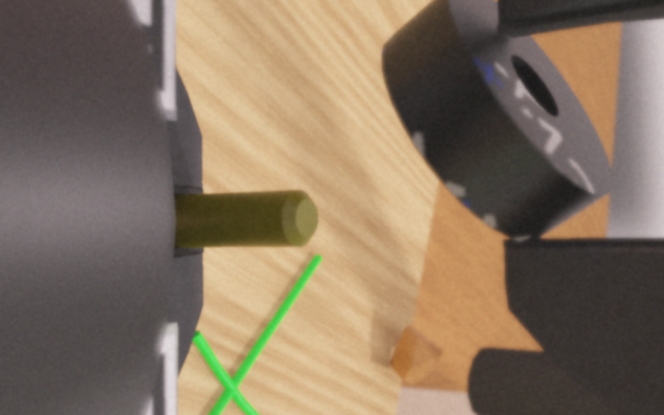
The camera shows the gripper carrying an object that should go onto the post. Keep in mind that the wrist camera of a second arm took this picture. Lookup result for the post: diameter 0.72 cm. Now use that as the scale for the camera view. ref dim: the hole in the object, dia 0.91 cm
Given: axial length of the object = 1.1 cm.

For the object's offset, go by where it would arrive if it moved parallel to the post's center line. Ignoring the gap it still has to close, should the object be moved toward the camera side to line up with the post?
Yes
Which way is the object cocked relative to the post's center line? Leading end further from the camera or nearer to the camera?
Further
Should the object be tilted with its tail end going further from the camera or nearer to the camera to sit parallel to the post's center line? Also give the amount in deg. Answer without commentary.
Further, 3.5°
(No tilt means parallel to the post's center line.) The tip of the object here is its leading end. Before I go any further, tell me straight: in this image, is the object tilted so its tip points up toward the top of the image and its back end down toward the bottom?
No
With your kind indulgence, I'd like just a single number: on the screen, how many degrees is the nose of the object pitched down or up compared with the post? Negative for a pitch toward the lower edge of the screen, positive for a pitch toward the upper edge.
-30.4°
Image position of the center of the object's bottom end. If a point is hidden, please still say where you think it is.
(467, 136)
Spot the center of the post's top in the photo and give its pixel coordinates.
(307, 218)
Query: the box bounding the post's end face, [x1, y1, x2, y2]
[296, 198, 318, 237]
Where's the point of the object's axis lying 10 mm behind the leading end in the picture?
(530, 89)
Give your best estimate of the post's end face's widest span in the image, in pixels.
39 px
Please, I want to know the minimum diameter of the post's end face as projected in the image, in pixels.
23 px
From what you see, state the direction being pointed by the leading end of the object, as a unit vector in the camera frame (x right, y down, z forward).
[-0.74, 0.54, 0.40]
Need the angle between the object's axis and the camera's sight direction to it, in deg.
69.4°
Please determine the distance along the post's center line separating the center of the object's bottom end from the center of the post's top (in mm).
18 mm
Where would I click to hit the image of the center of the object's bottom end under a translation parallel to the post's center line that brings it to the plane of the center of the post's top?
(345, 144)
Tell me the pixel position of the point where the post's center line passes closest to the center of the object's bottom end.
(439, 215)
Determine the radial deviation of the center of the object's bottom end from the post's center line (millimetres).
13 mm
